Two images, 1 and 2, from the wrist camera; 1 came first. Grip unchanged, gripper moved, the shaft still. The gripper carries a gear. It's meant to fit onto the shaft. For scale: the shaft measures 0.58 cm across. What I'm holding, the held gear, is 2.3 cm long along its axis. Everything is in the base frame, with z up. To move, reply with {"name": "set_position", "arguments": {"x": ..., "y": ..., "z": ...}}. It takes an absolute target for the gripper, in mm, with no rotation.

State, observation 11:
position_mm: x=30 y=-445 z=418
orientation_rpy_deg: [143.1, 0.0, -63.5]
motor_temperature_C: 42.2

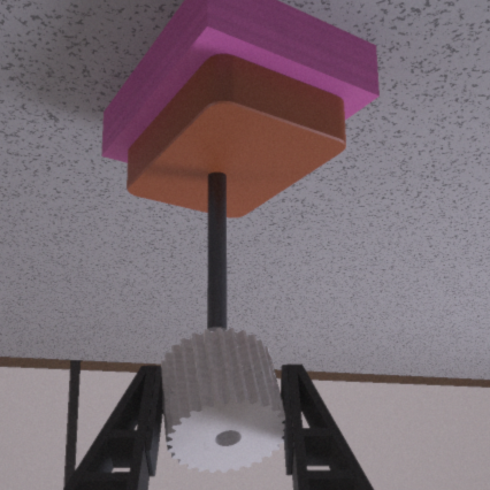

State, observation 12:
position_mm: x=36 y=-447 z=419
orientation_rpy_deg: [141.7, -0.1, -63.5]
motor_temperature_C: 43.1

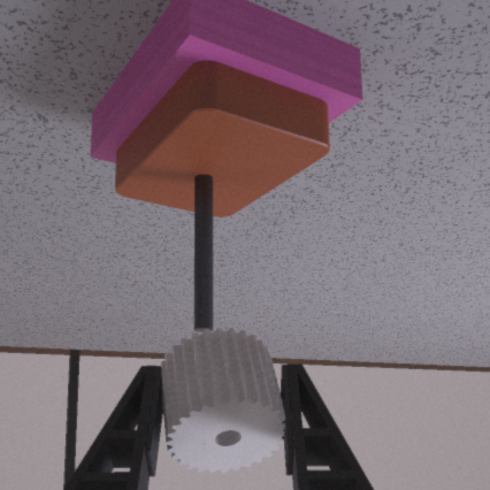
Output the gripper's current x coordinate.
36
